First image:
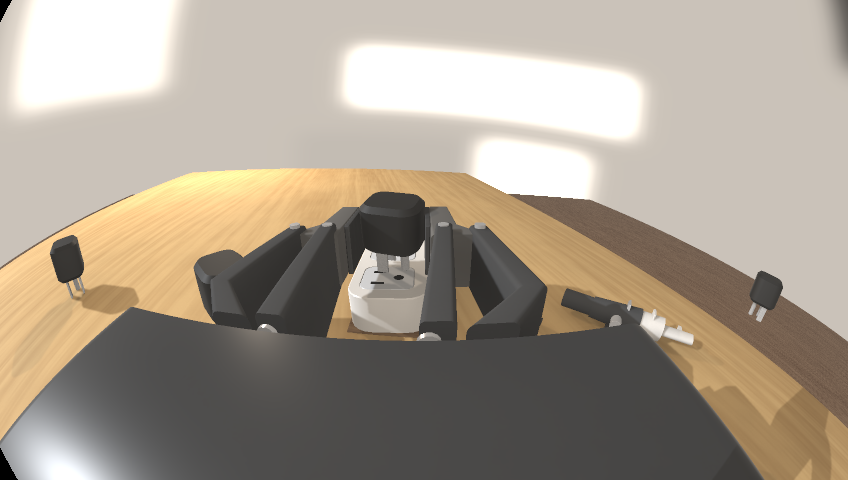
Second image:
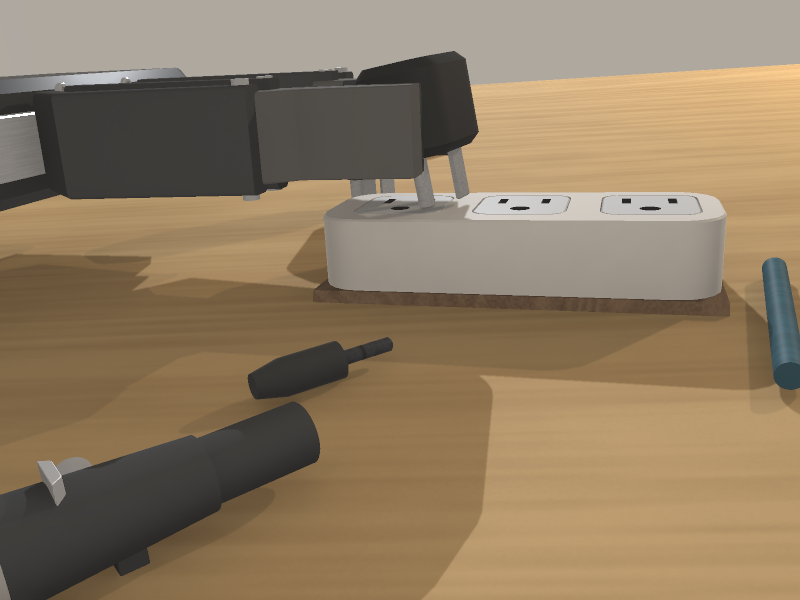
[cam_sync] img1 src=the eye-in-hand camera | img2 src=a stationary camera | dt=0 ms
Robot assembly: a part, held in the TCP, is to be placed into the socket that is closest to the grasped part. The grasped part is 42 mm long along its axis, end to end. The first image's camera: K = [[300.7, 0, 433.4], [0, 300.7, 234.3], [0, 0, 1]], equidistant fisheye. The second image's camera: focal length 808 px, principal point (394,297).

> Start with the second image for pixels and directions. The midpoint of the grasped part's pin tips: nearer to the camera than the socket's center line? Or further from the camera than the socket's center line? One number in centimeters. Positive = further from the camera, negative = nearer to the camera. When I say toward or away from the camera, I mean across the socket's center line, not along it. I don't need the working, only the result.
-0.58
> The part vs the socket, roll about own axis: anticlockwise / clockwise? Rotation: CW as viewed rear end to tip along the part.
clockwise
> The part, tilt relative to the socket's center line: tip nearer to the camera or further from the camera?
nearer
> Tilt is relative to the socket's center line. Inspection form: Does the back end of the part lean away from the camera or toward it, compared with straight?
The back end leans 2.1° away from the camera.
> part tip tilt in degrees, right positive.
9.0
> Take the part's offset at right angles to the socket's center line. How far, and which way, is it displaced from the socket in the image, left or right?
9.6 mm right
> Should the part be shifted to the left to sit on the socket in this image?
Yes
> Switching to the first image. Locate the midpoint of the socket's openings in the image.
(388,277)
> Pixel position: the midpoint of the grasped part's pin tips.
(395,267)
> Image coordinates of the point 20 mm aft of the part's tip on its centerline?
(393,236)
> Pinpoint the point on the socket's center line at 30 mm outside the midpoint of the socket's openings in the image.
(385,225)
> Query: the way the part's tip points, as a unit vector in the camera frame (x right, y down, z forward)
[-0.02, 0.87, 0.49]
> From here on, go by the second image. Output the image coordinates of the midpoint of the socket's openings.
(405,204)
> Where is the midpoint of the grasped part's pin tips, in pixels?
(436,202)
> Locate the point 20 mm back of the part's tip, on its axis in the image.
(423,136)
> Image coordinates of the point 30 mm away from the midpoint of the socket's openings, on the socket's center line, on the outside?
(400,103)
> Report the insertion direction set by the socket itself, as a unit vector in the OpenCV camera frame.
[0.05, 0.95, 0.29]
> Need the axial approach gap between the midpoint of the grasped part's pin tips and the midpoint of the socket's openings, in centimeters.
0.11
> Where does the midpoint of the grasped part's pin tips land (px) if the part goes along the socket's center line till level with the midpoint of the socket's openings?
(437,206)
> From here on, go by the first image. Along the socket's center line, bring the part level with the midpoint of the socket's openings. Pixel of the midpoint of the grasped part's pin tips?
(395,268)
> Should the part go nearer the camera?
Yes
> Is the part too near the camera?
No
